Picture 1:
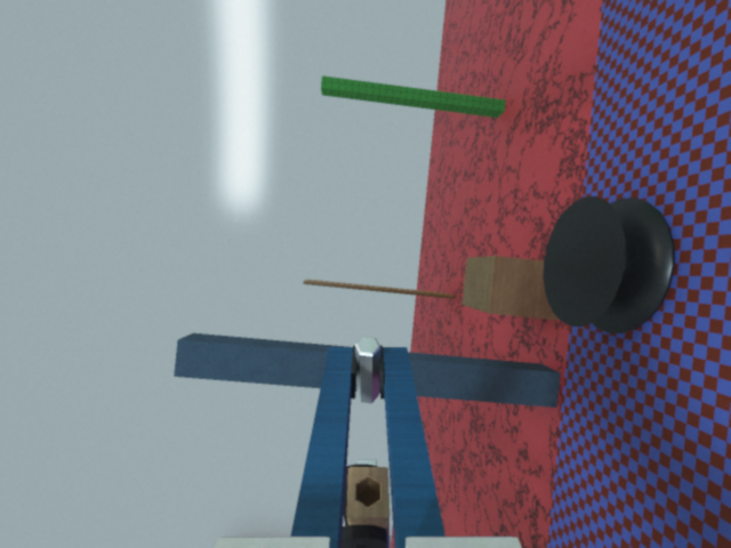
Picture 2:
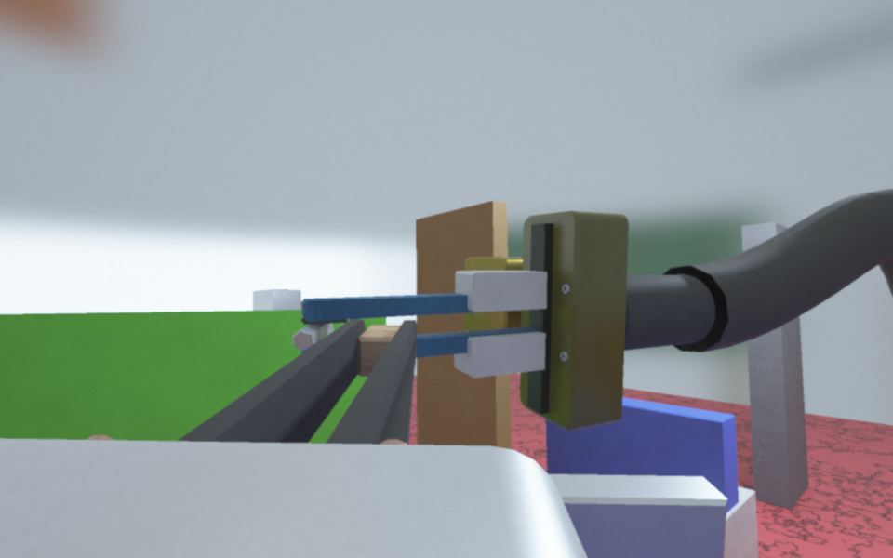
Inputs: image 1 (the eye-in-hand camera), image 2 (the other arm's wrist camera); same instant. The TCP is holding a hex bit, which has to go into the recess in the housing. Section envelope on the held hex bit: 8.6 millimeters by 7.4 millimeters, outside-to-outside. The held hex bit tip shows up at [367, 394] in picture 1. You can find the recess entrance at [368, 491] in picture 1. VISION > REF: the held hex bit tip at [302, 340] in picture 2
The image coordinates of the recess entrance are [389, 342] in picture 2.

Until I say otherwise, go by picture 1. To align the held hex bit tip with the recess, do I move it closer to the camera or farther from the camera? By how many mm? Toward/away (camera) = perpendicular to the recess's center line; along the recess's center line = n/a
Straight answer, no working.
closer, 33.7 mm
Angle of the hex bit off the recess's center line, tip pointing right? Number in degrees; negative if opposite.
-1
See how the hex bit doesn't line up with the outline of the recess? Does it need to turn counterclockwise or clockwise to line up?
clockwise
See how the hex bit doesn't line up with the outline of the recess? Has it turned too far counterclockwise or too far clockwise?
counterclockwise
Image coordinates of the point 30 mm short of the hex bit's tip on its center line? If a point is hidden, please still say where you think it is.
[367, 347]
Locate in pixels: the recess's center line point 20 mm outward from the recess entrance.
[367, 466]
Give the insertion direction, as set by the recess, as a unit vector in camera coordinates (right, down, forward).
[0.02, 0.74, 0.67]
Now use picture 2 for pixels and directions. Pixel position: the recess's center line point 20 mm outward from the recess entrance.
[395, 332]
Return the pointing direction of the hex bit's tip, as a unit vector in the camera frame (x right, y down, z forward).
[-0.01, 0.06, -1.00]
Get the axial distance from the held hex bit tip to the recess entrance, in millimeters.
0.6 mm
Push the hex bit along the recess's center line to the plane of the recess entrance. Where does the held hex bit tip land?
[301, 340]
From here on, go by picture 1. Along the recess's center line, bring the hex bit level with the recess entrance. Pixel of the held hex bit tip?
[367, 395]
